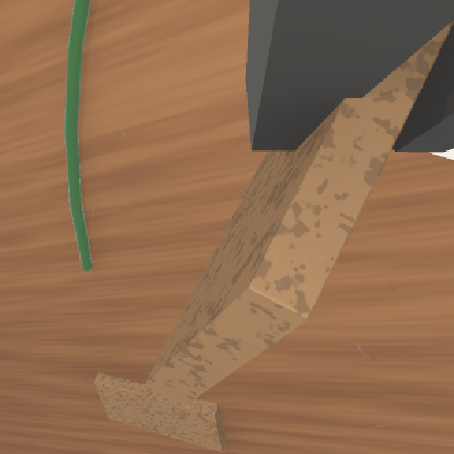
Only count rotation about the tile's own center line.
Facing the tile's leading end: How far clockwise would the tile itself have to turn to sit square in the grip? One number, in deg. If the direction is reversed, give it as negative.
29
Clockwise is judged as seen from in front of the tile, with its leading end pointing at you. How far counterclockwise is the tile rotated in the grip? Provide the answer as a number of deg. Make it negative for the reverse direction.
29
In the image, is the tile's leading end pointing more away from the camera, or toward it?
Away
